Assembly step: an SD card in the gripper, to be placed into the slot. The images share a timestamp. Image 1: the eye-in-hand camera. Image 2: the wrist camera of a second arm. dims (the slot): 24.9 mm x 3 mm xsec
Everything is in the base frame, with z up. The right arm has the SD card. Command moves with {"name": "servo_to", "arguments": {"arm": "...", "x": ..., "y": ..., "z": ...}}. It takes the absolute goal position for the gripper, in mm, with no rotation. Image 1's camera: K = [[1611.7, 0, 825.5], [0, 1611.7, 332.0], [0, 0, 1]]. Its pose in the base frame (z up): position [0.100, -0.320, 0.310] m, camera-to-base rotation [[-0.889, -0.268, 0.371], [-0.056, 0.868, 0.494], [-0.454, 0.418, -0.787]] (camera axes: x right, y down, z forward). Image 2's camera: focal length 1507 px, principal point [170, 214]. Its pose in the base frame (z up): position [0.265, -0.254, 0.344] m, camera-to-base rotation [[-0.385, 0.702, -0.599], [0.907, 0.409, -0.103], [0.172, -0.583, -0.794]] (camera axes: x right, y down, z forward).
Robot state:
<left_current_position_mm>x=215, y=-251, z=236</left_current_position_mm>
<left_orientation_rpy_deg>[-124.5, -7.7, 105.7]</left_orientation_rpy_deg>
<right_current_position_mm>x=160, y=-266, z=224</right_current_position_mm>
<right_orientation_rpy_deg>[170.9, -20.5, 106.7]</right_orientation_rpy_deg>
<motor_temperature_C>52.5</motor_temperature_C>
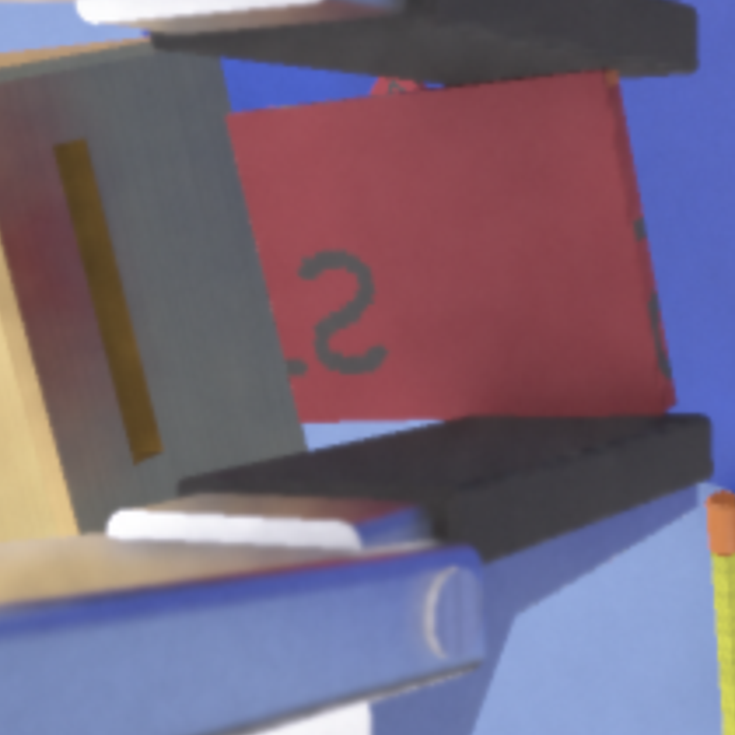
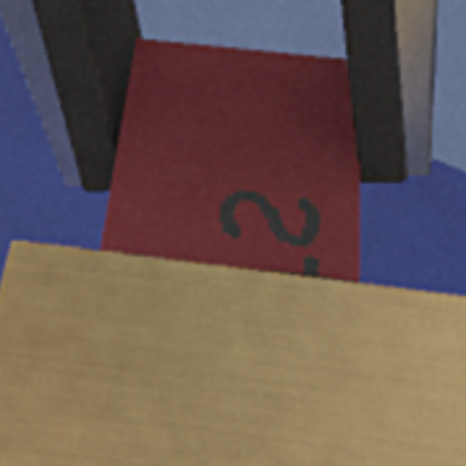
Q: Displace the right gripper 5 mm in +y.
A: {"name": "servo_to", "arguments": {"arm": "right", "x": 160, "y": -261, "z": 224}}
